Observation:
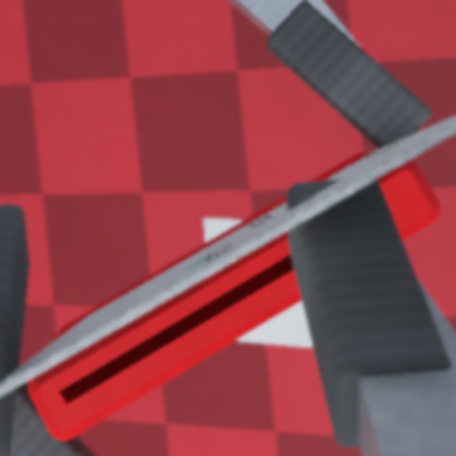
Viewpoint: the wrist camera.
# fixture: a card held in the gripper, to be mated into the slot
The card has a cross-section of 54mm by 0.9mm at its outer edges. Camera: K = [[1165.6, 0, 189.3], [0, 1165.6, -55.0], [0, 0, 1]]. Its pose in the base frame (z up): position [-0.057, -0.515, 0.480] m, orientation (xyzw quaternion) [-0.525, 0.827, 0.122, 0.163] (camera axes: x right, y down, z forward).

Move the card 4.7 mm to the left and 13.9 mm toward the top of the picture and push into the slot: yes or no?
No. That move goes the wrong way. Tilt the card's tail end 4° toward the bottom of the picture, pivoting on its leading end. Move the card 4.7 mm to the left and 13.9 mm toward the bottom of the picture. Then slide it straight in.

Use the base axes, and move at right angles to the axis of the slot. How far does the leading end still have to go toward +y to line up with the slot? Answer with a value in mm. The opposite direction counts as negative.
8.8

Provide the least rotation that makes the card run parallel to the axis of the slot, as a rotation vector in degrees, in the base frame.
[0, -4, -2]

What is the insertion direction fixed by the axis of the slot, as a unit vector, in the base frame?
[0.00, 0.44, -0.90]

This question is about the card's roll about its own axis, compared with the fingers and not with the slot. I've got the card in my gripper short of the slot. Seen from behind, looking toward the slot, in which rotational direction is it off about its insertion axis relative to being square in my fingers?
Counter-clockwise

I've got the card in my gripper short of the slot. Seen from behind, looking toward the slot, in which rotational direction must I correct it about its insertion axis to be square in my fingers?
Clockwise

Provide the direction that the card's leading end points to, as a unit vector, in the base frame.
[-0.08, 0.43, -0.90]

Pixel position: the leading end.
(236, 234)

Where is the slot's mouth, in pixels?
(206, 312)

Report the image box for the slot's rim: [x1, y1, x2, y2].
[58, 222, 350, 405]

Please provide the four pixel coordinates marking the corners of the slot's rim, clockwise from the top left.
(58, 391), (343, 222), (350, 236), (66, 405)

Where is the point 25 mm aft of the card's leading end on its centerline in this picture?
(238, 236)

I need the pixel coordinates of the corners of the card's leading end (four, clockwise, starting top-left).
(96, 311), (370, 153), (372, 158), (99, 316)

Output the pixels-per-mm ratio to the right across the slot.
5.9

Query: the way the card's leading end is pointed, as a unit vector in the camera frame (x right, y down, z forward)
[0.03, 0.23, 0.97]

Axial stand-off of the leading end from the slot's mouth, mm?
Hard to tell from nearly end-on: probably 6 to 28 mm. A look from the side would settle it.

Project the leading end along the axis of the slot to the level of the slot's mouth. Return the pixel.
(233, 228)

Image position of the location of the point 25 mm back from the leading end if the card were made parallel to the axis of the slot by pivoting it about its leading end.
(244, 249)
